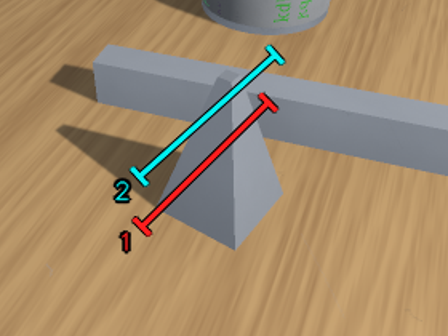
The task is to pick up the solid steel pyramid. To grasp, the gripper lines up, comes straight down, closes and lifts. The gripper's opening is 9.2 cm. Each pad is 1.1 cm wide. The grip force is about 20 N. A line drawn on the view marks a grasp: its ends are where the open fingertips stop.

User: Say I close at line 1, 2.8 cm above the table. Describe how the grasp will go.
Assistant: It's held firmly, and lifts cleanly.
